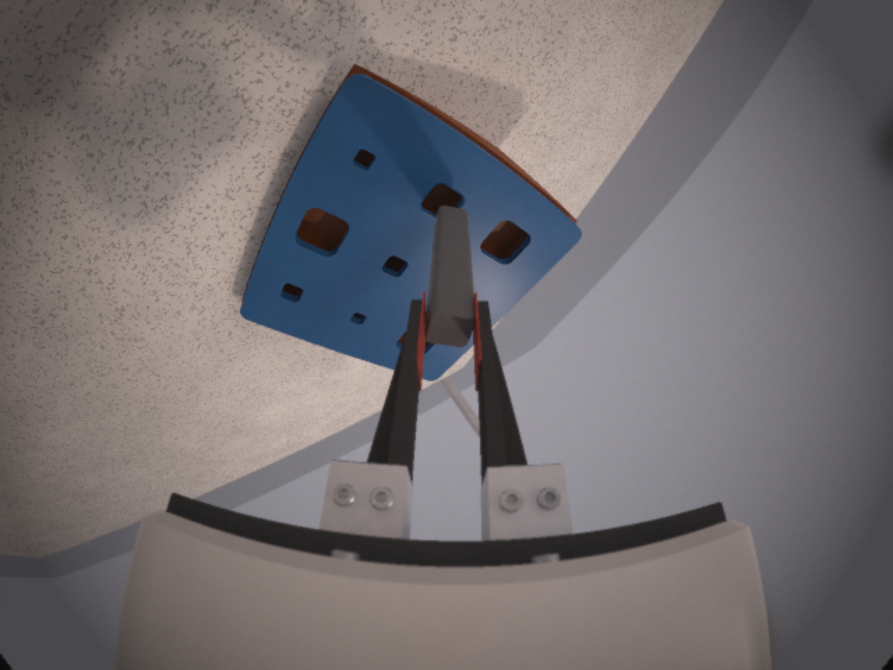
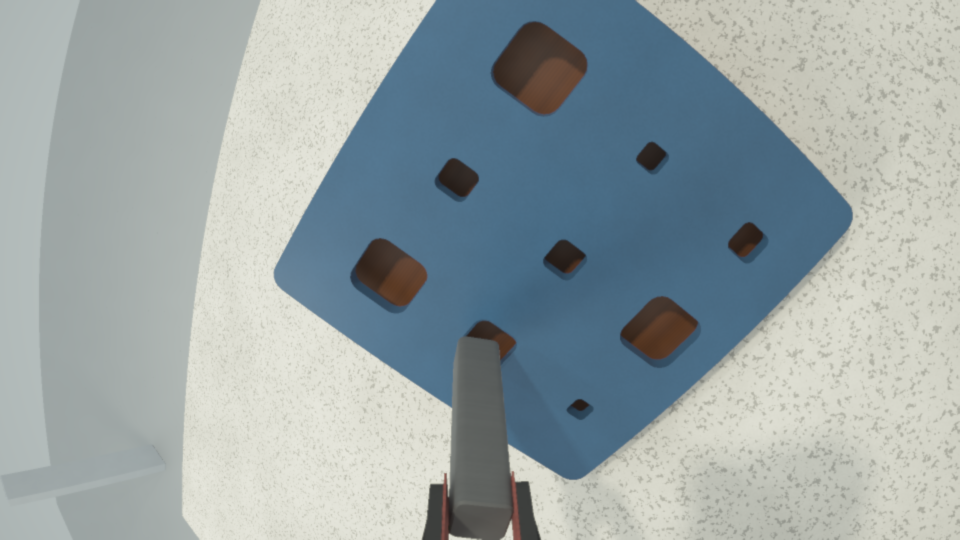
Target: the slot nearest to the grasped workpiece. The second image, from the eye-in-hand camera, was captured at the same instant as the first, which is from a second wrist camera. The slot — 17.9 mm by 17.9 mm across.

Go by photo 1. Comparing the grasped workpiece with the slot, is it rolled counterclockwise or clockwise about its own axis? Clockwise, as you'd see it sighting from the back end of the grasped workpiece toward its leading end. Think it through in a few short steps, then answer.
Across its leading end, its midline runs from [437, 217] to [464, 222]
Matched to the slot, that would run from [440, 212] to [461, 227]
So it's rolled about 25° counterclockwise
Answer: counterclockwise

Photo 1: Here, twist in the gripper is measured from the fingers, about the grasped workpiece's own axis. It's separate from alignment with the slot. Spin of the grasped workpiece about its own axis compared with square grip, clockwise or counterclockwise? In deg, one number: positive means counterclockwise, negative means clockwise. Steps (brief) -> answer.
Across its leading end, its midline runs from [437, 217] to [464, 222]
Square in the fingers, that would run from [437, 219] to [464, 220]
So it's rolled about 12° clockwise
Answer: -12

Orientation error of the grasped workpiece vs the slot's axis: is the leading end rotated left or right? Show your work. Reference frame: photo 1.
Leading end at [451, 219]
50 mm back along its center line: [450, 281]
If it were straight, that would be at [473, 281]
The difference has a component of 22.0 px left
At about 2.67 px/mm, that's 22.0 / 2.67 = 8.2 mm
Its back end leans asin(8.2 / 50) = 9° that way, so its leading end points right
Answer: right

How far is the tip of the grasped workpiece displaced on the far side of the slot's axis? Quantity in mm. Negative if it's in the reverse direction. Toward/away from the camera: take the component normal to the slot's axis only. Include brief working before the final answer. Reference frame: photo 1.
Photo 1: leading end at [451, 219], slot at [442, 203]
Photo 2: leading end at [475, 354], slot at [487, 347]
Let g be the gap along the axis, d the offset away from photo 1's camera, and s the offset to the right in photo 1
s ≈ 1.3 mm
In photo 1 it looks 9.1 mm out along the axis: 0.44 g + 0.9 d - 0.01 s = 9.1
In photo 2 it looks 3.8 mm out along the axis: 0.55 g - 0.71 d + 0.44 s = 3.8
Solving: g = 11.6 mm, d = 4.4 mm
Answer: 4.4

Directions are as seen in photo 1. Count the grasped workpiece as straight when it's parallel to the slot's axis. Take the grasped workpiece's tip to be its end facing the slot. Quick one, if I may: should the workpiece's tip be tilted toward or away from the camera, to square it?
Toward

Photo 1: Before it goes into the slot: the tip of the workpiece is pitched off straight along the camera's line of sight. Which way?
Away from the lens
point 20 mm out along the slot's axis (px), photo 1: [448, 221]
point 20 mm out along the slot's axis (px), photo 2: [479, 377]
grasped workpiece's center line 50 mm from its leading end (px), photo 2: [478, 451]
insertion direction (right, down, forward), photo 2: [0.16, -0.40, 0.90]
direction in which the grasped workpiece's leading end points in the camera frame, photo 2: [-0.02, -0.41, 0.91]
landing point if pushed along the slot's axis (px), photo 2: [480, 338]
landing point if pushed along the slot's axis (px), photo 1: [447, 209]
